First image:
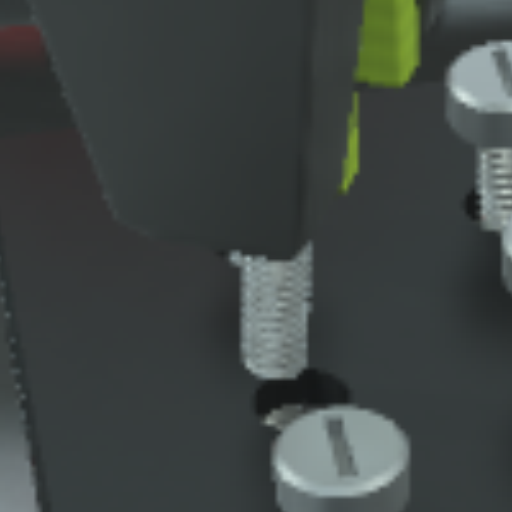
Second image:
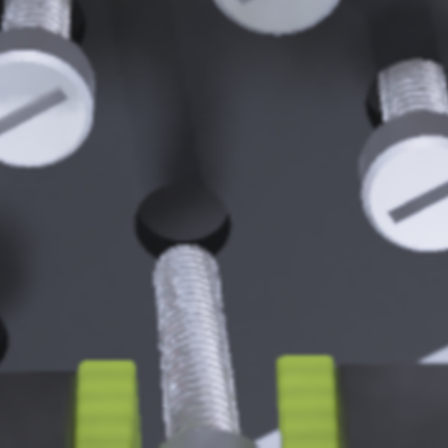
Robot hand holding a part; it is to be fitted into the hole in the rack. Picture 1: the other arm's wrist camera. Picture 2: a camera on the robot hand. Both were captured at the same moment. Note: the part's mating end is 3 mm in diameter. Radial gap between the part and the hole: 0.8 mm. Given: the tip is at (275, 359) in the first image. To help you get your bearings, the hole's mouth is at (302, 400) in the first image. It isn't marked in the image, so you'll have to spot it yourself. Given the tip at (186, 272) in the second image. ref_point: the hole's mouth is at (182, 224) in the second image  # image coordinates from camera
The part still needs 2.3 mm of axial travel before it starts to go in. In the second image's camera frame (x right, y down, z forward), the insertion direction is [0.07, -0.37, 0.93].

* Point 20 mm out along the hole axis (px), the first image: (271, 30)
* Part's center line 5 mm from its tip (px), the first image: (275, 277)
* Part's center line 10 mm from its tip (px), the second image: (198, 390)
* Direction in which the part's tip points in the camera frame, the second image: [0.02, -0.28, 0.96]
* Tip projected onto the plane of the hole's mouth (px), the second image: (186, 244)
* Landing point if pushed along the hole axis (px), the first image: (279, 397)
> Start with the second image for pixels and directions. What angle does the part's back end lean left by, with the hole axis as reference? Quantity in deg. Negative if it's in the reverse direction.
-3
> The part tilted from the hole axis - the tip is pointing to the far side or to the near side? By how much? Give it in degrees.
6° to the far side
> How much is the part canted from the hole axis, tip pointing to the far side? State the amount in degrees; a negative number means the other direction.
6
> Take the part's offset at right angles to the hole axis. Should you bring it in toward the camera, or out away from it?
In toward the camera
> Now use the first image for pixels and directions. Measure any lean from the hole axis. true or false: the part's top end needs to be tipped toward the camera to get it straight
false
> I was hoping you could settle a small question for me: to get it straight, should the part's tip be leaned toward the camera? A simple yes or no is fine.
Yes
